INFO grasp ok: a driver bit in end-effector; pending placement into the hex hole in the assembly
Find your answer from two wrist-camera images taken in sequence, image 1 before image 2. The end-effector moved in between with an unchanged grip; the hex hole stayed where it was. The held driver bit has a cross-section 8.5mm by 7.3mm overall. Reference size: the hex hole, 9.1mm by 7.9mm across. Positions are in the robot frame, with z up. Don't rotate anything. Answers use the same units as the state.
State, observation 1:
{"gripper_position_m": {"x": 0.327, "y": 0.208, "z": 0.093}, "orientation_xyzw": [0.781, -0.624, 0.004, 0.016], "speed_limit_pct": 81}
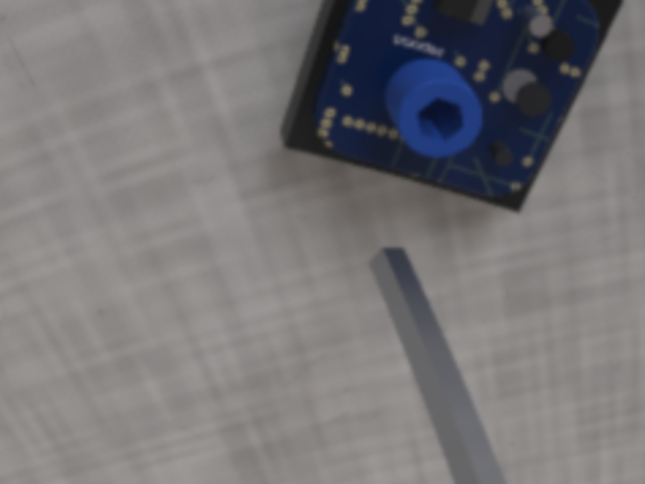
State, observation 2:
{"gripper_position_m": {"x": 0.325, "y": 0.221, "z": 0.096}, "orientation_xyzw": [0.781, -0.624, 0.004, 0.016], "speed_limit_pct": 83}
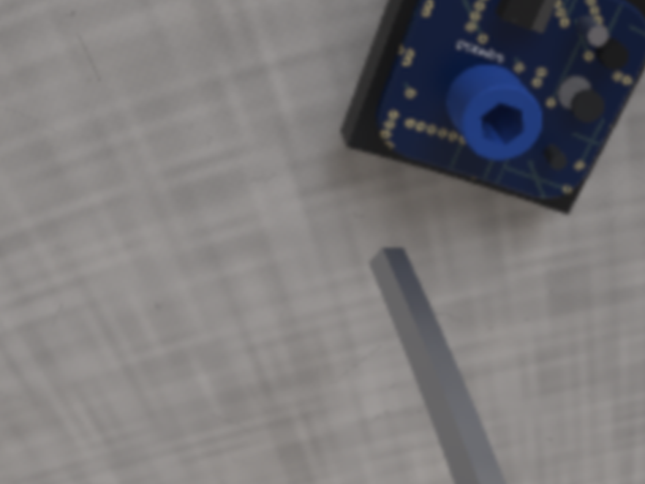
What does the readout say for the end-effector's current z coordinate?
0.096
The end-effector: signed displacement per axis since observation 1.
{"x": -0.002, "y": 0.013, "z": 0.003}
